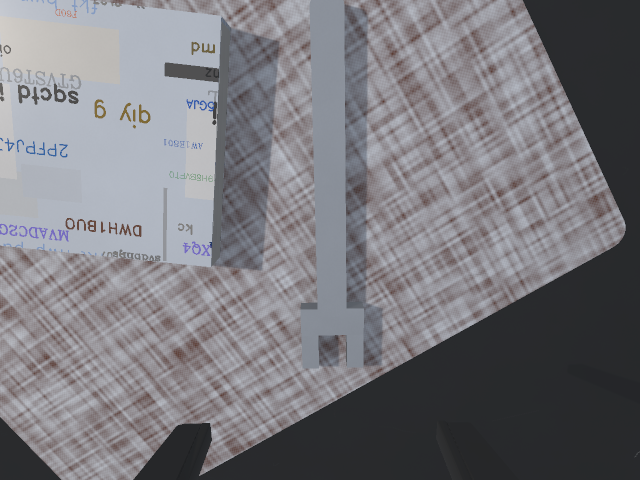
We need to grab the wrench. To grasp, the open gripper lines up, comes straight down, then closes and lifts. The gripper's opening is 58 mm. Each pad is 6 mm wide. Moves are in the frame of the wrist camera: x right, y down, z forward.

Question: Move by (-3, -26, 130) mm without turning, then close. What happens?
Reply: It's held firmly, and lifts cleanly.
